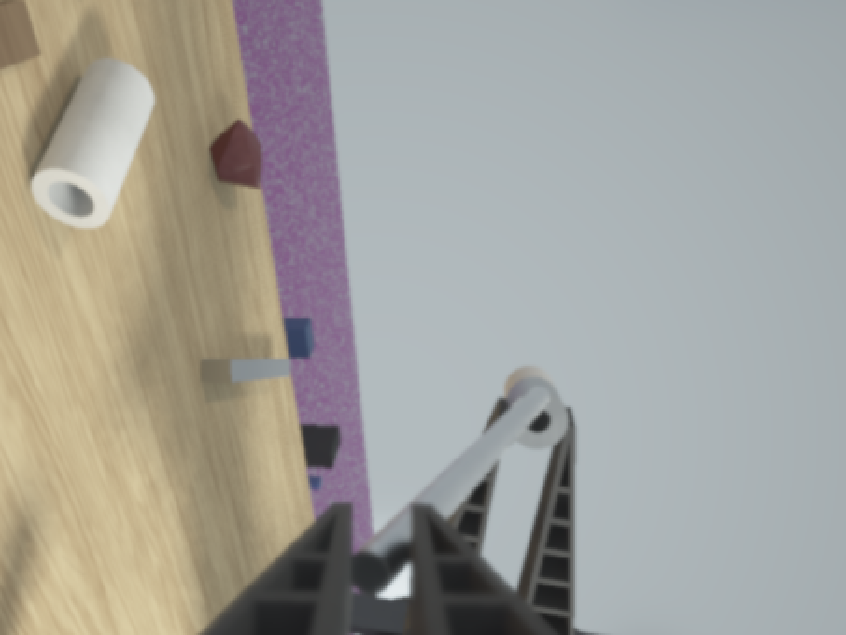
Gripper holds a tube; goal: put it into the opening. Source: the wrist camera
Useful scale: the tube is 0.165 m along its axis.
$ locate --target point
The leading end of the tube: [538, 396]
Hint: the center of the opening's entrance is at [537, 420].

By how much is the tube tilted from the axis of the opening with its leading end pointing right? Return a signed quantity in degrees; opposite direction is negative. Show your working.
Leading end at [538, 396]
50 mm back along its center line: [510, 425]
If it were straight, that would be at [550, 430]
The difference has a component of 39.3 px left
At about 3.38 px/mm, that's 39.3 / 3.38 = 11.6 mm
Its tail end leans asin(11.6 / 50) = 13° that way, so its leading end points right
So: +13
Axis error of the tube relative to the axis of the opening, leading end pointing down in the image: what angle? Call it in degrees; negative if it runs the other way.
+1
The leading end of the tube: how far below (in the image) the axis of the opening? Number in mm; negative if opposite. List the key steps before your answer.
Leading end at [538, 396], opening at [537, 420]
Gap along the axis ≈ 3.3 mm
Pushed straight in, it lands at [538, 395]
Its miss has a component of 25.7 px up in the image
Scale that way ≈ 2.65 px/mm
Offset = 25.7 / 2.65 = 9.7 mm
So: -9.7
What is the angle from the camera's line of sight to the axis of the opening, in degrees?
14°
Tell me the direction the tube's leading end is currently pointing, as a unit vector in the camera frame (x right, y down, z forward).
[0.37, -0.22, 0.90]
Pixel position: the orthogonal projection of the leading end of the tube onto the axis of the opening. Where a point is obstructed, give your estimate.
[538, 422]
